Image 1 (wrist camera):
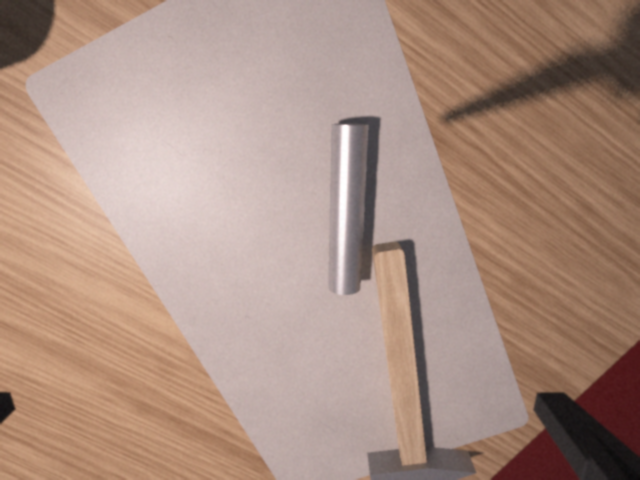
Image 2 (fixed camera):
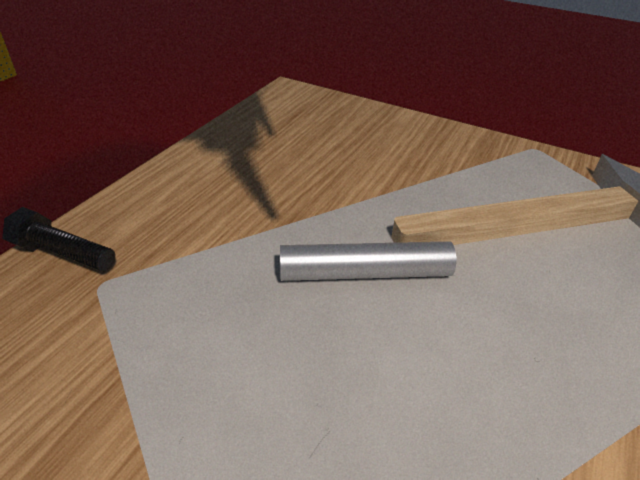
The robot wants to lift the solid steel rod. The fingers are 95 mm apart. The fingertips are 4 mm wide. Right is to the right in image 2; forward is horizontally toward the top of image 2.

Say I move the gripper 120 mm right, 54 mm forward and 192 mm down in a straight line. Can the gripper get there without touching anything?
Yes
